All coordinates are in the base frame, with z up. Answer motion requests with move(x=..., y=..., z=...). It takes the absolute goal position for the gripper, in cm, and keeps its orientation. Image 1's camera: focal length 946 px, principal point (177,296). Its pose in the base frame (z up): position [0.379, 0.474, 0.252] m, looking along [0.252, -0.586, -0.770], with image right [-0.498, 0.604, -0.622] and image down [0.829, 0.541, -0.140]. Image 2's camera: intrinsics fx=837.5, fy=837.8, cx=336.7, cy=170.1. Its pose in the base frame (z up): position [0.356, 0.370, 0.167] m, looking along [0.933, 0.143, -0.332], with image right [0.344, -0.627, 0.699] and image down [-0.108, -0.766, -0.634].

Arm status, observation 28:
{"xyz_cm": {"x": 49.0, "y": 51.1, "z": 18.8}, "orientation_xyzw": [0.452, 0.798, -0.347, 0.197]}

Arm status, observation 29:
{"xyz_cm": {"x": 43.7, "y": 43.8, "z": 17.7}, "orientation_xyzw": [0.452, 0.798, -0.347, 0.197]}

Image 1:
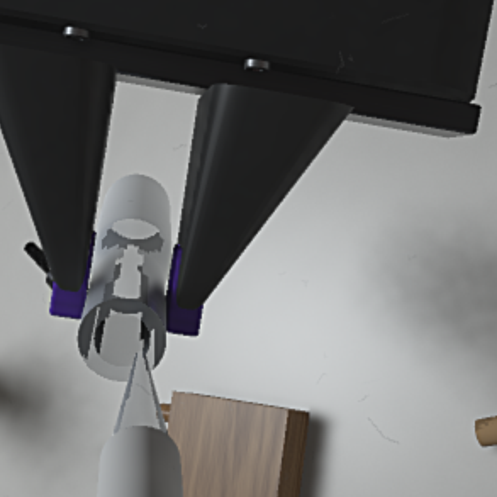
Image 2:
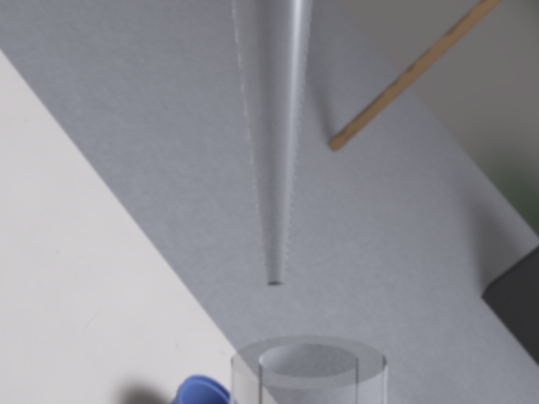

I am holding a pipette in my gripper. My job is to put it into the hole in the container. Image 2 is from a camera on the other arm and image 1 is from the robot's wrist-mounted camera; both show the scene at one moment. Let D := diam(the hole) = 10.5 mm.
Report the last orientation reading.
[0.452, 0.798, -0.347, 0.197]

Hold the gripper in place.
move(x=43.7, y=43.8, z=17.7)

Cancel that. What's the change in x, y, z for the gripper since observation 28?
{"x": -5.3, "y": -7.3, "z": -1.1}

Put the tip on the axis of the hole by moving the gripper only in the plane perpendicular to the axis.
move(x=43.9, y=43.6, z=17.9)
